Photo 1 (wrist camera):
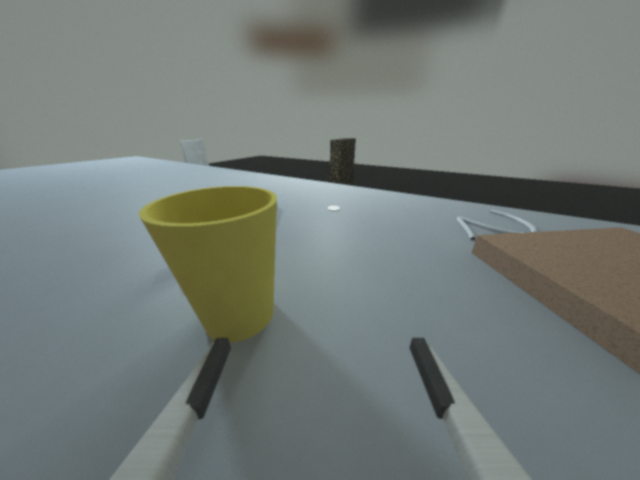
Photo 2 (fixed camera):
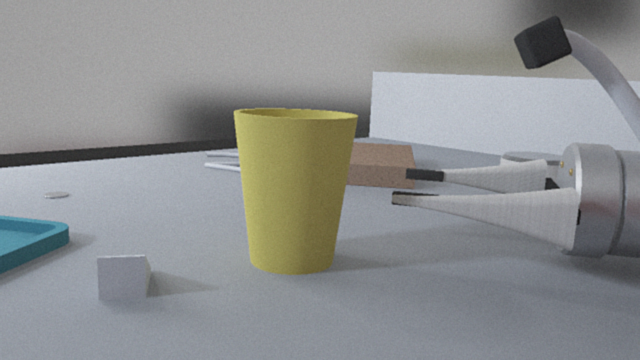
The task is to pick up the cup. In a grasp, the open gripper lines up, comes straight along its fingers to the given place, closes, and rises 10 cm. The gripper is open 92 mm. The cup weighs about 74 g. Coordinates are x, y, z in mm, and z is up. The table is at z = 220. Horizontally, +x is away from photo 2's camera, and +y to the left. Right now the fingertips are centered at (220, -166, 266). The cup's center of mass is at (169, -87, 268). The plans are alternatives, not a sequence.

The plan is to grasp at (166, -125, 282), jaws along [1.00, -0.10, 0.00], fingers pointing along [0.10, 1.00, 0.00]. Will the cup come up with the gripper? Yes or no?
No

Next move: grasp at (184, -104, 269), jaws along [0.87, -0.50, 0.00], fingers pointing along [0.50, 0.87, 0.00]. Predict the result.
A finger hits the cup on the way in.

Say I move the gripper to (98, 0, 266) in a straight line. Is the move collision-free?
No.

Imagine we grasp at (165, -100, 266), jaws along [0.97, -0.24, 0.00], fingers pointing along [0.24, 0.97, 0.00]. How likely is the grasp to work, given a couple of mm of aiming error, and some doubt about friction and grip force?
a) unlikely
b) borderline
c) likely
b
